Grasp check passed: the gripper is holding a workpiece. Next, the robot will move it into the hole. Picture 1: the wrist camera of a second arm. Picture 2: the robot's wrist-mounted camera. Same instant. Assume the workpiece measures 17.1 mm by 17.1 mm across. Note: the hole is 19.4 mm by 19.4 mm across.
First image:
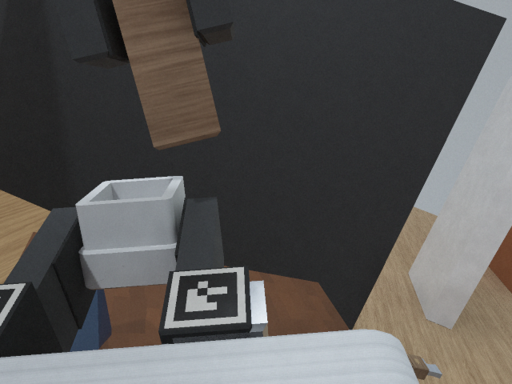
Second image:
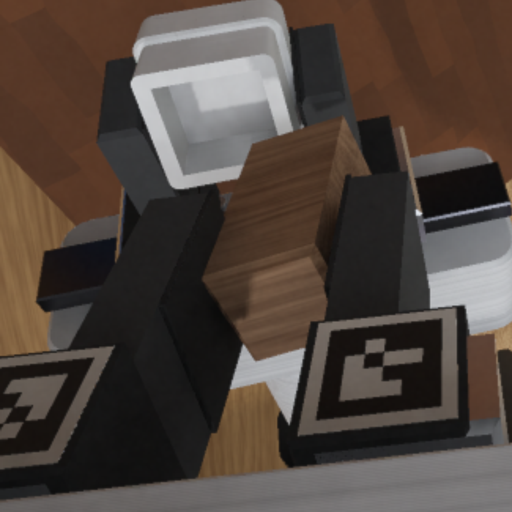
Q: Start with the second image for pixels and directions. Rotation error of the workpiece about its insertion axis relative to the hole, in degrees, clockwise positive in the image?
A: -12

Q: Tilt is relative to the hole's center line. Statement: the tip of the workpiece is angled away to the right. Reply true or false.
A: true

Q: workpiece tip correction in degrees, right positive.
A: -9

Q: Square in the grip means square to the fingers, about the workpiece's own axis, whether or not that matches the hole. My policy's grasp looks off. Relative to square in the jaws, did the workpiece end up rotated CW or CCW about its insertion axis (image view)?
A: CCW

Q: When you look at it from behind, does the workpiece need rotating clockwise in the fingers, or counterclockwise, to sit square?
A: clockwise

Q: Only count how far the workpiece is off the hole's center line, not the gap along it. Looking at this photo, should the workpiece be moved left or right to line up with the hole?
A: It should be moved left.

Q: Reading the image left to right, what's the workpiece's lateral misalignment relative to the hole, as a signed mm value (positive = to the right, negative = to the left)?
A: +17.7 mm
